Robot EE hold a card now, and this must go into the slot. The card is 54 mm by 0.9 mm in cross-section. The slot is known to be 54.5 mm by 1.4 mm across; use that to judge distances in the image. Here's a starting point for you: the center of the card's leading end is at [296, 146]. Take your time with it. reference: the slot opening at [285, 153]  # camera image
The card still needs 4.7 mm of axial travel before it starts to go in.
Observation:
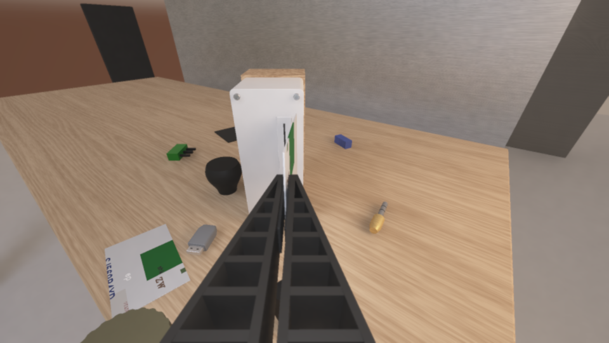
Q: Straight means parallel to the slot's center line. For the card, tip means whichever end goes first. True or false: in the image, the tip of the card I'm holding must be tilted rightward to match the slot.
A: False
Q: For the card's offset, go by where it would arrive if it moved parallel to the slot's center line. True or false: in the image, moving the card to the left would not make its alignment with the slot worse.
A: True
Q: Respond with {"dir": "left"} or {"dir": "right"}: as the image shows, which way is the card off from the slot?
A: {"dir": "right"}
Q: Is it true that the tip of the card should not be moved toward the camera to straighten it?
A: No
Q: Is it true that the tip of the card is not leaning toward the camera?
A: Yes
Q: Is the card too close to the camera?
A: Yes.
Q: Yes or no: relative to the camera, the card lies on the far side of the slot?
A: No
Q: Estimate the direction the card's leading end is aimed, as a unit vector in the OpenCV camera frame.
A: [0.05, -0.45, 0.89]
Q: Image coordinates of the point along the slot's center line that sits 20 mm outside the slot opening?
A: [283, 164]
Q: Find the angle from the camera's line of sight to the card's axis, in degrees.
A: 20
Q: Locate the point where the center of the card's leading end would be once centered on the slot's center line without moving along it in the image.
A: [285, 156]
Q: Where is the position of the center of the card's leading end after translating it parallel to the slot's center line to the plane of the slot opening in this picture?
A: [296, 143]
